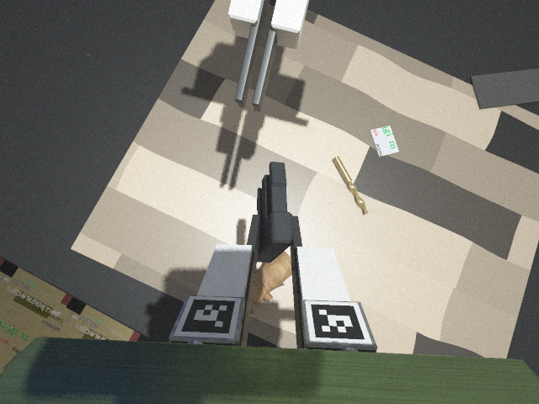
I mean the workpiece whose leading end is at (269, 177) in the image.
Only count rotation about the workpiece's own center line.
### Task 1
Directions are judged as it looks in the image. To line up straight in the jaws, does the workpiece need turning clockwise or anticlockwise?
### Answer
anticlockwise
